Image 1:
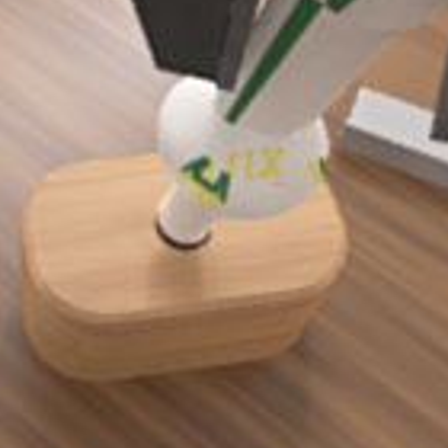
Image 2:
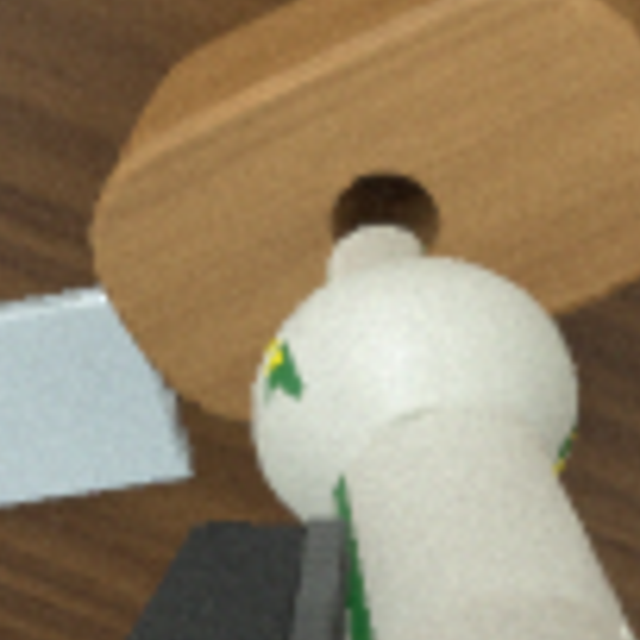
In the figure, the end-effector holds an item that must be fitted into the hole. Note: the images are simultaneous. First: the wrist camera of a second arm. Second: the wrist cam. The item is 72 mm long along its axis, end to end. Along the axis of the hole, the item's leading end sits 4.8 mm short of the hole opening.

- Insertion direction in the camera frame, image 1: [0.01, 0.51, 0.86]
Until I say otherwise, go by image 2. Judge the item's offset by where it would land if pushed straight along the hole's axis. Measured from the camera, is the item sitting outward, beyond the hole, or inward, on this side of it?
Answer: Outward
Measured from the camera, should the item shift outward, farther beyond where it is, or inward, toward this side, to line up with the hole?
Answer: Inward
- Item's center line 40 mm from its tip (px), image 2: (452, 544)
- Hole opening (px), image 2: (385, 222)
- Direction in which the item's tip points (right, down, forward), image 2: [-0.20, -0.51, 0.84]
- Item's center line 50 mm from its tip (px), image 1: (337, 9)
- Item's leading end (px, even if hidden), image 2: (377, 270)
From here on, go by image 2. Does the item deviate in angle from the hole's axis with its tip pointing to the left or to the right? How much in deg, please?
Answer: Left, 11°
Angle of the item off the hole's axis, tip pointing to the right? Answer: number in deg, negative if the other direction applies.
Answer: -11
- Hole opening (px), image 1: (183, 225)
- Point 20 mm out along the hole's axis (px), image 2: (366, 333)
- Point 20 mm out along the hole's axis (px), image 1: (205, 153)
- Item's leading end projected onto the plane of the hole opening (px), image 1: (178, 235)
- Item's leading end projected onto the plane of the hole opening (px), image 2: (381, 245)
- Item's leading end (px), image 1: (183, 220)
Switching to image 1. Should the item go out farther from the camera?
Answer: Yes
